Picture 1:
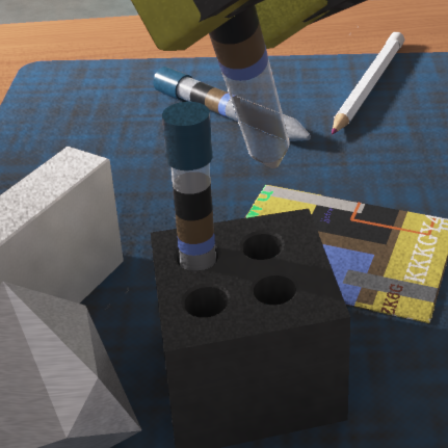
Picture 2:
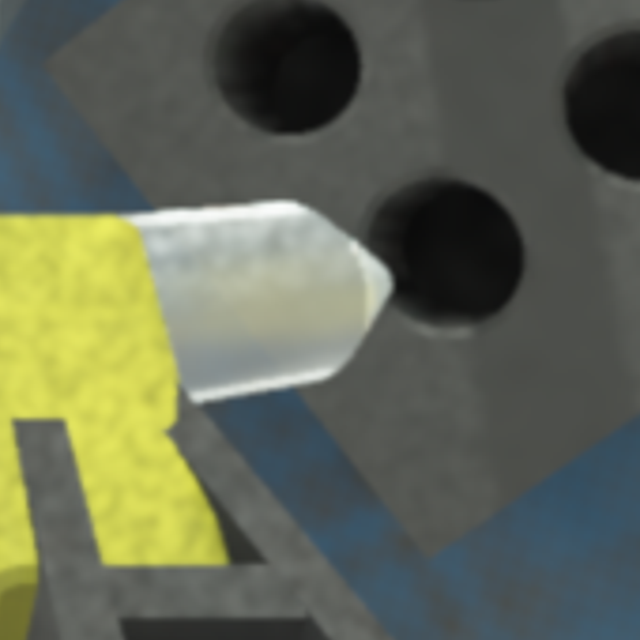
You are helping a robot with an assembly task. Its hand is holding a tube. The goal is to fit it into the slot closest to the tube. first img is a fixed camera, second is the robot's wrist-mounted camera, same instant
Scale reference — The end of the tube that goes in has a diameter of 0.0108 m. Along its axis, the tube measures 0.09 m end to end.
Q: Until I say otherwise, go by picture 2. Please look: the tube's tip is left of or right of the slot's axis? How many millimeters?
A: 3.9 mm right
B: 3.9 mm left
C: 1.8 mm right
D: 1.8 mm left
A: D

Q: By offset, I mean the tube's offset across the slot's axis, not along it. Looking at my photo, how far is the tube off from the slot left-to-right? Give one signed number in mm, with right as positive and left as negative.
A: -1.8 mm

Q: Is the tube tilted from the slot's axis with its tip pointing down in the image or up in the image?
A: up

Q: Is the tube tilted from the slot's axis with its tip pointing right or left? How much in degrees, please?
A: right, 25 degrees

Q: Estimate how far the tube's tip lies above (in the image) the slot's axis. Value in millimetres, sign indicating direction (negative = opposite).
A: -1.7
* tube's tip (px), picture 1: [274, 163]
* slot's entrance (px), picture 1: [274, 287]
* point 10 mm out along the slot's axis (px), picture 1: [273, 261]
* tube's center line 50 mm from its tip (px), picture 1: [239, 45]
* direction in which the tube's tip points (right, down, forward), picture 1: [0.08, 0.59, 0.80]
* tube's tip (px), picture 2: [371, 281]
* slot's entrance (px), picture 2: [443, 252]
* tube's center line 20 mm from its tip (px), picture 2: [189, 305]
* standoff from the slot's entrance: 44.7 mm
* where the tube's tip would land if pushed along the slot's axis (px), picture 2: [422, 273]
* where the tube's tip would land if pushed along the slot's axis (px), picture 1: [277, 293]
